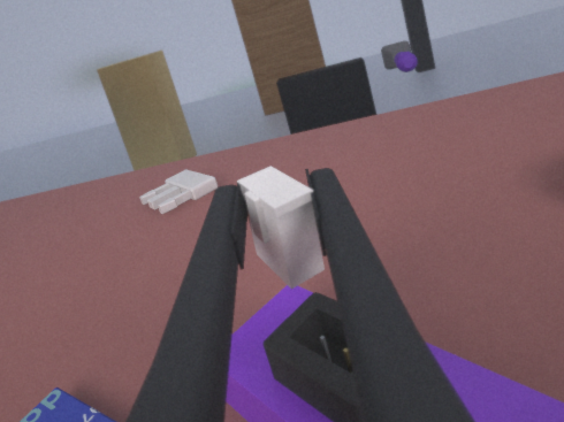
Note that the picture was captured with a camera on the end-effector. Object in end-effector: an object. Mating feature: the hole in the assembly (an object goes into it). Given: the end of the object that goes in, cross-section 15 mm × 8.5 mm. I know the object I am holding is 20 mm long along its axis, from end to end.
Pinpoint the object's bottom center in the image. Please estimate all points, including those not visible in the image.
[289, 262]
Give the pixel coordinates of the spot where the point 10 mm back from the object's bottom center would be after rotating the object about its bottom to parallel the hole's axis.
[277, 223]
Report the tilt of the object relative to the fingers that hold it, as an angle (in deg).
90 degrees
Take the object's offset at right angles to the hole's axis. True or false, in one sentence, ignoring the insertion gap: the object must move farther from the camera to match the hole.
False, it must not move farther from the camera.
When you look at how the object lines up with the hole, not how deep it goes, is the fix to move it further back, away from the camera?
No
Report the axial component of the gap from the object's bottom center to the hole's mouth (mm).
11 mm
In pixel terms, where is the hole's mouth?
[331, 337]
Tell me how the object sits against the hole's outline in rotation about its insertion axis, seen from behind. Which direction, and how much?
Clockwise, 14 degrees
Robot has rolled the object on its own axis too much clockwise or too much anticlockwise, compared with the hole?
clockwise
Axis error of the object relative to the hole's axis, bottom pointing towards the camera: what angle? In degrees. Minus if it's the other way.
-5
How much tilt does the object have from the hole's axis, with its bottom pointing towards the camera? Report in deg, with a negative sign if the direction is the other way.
-5
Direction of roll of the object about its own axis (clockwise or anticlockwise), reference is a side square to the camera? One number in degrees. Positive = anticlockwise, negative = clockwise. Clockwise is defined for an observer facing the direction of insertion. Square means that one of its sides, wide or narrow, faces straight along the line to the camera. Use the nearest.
25
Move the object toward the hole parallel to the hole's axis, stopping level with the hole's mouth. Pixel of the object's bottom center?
[302, 305]
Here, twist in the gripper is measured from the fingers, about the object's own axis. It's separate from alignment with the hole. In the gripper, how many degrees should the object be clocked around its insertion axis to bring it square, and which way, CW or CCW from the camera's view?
30° CW
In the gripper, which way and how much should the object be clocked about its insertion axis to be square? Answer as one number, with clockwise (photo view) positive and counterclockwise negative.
30°
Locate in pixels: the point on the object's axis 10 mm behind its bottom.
[280, 224]
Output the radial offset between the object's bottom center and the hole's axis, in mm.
12 mm
